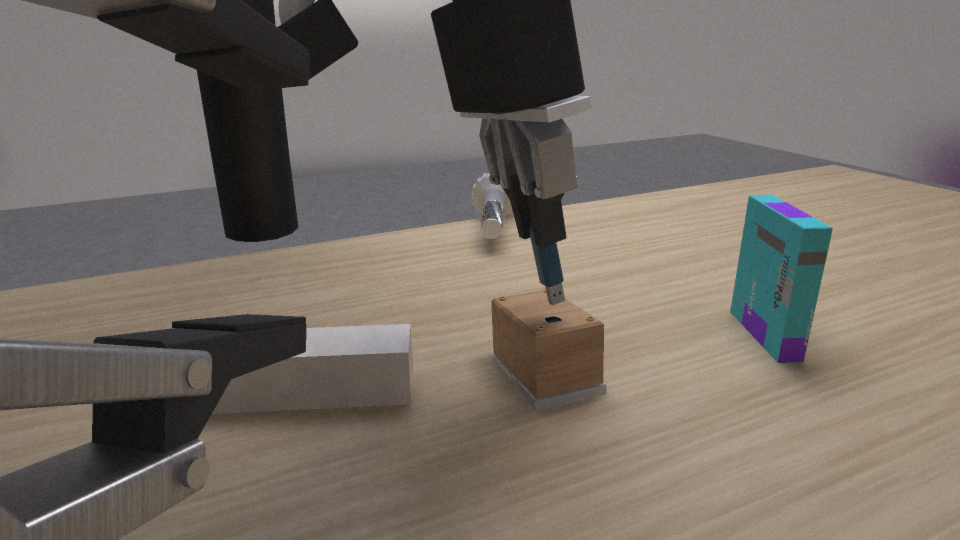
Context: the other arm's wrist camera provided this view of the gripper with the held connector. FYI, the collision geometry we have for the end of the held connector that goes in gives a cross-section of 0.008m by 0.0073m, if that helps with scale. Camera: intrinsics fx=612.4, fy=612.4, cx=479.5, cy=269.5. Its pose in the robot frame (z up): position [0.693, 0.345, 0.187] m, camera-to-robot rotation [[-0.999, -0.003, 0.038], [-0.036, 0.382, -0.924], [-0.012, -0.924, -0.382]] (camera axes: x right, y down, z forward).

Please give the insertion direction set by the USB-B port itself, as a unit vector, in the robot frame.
[-0.04, 0.09, -1.00]

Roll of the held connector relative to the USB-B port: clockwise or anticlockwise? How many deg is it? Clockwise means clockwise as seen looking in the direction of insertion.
Unclear from this view: probably between 4° clockwise and 29° anticlockwise. A closer look or another angle would help.

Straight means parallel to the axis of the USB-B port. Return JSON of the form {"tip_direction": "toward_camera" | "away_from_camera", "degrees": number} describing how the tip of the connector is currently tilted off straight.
{"tip_direction": "away_from_camera", "degrees": 4}

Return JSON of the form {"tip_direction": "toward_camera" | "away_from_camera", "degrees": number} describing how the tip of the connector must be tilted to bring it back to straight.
{"tip_direction": "toward_camera", "degrees": 4}

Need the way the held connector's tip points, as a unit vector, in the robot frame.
[-0.21, 0.02, -0.98]

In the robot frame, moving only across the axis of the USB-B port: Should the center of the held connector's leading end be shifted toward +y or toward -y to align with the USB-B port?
+y

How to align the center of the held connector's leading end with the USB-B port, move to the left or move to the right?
Left

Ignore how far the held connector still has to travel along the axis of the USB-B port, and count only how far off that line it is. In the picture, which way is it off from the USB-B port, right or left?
right

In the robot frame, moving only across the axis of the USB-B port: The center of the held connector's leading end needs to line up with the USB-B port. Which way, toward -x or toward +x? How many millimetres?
2.1 mm +x

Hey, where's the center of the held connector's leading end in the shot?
(555, 301)

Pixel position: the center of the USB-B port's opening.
(552, 319)

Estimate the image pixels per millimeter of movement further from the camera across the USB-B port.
0.7

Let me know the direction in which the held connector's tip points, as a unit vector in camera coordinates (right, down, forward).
[0.23, 0.91, 0.34]

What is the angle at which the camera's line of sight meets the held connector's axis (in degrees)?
66

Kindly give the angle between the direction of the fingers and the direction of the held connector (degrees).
0

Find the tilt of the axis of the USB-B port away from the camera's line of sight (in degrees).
68

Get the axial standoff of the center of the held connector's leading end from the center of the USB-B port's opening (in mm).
9.4

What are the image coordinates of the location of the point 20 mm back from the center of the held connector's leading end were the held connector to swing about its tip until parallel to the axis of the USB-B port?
(555, 267)

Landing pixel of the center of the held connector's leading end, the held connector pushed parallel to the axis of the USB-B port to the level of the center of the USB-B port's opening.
(556, 317)

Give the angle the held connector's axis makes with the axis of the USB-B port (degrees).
11
